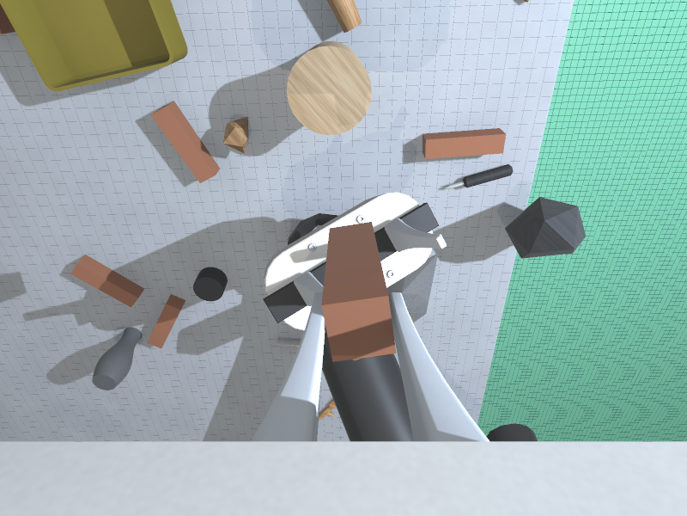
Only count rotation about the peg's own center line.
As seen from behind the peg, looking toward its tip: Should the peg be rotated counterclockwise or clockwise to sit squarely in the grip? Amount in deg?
Clockwise, 9°
